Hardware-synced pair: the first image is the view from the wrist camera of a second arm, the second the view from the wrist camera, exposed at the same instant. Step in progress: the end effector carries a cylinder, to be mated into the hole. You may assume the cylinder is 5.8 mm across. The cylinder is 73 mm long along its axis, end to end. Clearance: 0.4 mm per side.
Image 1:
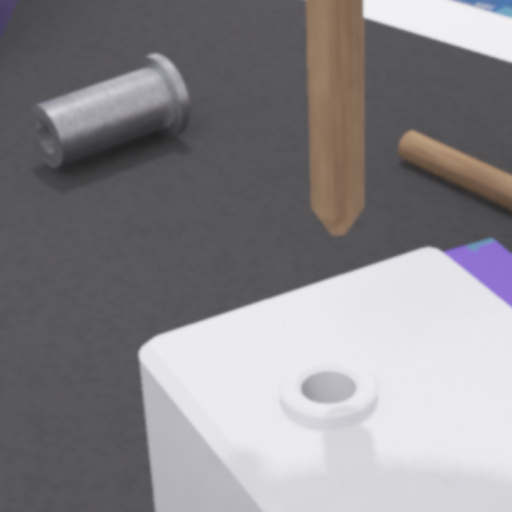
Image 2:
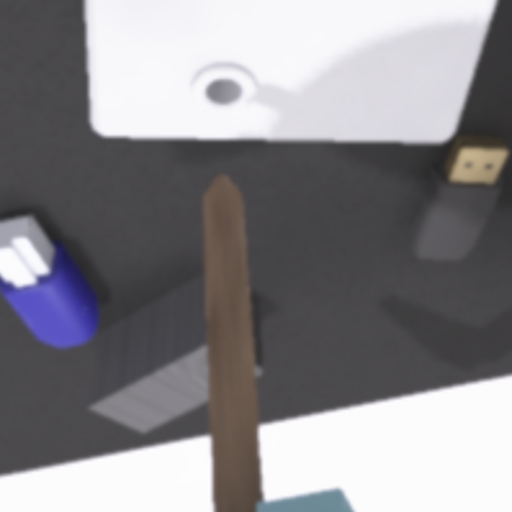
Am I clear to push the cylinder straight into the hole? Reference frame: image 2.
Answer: No. Swing the cylinder's back end 2° left, pivoting on its leading end. Move the cylinder 2 mm away from the camera. Then push it straight in.
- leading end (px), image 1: [338, 230]
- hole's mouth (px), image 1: [328, 384]
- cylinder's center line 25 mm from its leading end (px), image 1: [335, 25]
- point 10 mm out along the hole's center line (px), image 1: [327, 314]
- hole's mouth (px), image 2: [223, 93]
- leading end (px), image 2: [221, 179]
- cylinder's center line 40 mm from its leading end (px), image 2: [236, 470]
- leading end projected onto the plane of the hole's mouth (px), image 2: [221, 86]
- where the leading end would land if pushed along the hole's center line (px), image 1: [339, 376]
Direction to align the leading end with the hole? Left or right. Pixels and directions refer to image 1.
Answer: left
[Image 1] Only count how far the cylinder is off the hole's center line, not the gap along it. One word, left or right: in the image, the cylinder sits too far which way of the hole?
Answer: right
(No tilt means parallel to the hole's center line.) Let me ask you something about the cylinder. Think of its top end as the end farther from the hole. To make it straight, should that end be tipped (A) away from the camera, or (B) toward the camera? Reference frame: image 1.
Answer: A
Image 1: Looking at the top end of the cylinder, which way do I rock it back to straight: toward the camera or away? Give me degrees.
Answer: Away from the camera, 3°
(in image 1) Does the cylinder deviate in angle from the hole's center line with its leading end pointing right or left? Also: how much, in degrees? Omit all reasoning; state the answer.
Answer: 0°
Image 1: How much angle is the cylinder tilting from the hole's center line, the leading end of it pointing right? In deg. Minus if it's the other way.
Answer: 0
